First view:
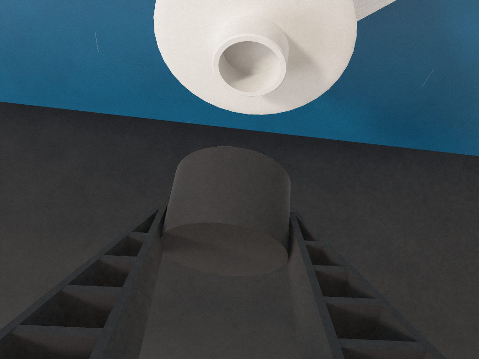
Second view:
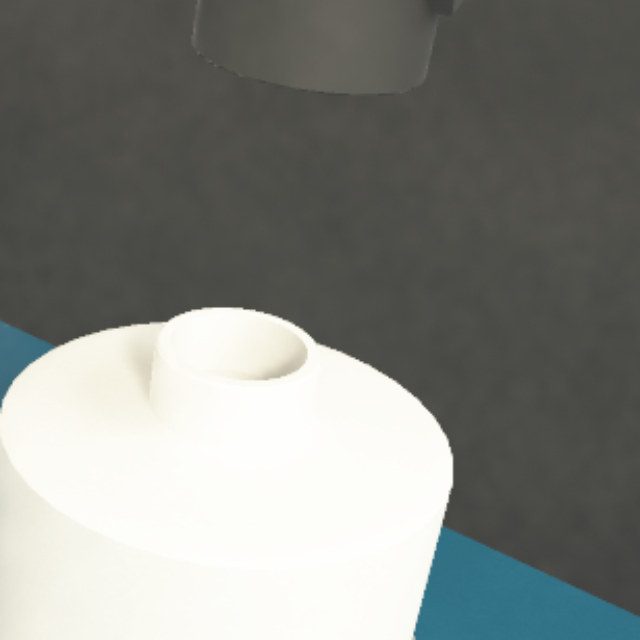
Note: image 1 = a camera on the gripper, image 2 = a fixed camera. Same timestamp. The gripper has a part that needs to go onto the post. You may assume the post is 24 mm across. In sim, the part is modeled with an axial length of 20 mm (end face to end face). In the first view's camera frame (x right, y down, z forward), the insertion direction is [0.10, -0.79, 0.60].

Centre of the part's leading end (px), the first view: (233, 181)
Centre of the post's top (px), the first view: (249, 68)
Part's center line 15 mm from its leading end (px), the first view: (226, 232)
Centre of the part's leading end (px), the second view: (308, 59)
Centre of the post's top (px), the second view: (239, 345)
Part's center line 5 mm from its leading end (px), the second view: (315, 19)
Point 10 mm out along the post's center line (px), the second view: (248, 282)
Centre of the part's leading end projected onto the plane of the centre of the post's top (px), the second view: (265, 331)
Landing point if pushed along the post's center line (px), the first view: (246, 83)
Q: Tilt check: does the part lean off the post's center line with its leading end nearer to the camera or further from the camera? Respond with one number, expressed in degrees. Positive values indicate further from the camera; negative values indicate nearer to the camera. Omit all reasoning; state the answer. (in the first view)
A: -3
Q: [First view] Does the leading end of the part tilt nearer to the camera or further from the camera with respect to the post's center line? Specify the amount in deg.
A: Nearer, 3 degrees
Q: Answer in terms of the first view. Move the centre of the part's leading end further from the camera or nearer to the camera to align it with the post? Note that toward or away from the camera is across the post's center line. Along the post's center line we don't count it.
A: Nearer
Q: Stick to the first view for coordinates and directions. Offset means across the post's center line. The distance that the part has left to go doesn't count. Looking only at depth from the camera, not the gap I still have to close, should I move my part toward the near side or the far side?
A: Toward the near side.
